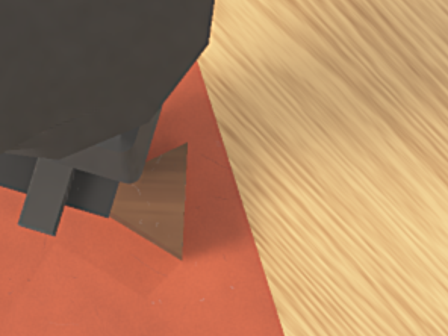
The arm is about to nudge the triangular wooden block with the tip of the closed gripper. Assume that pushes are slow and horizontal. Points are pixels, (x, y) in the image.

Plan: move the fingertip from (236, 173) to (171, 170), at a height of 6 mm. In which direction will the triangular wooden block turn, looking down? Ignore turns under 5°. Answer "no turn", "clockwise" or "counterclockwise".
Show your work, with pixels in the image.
In the image, it goes mostly left.
The center of mass is at (150, 201).
The push's line passes above the center of mass.
Pushing left, above the center of mass, turns it counterclockwise.
Answer: counterclockwise
